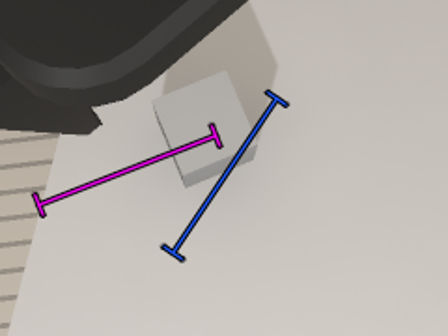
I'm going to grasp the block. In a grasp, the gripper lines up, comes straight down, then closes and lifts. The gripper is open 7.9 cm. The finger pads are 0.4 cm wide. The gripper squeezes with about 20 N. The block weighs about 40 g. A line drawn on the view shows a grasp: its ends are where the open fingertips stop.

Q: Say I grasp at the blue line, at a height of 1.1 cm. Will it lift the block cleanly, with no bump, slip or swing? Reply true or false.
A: false
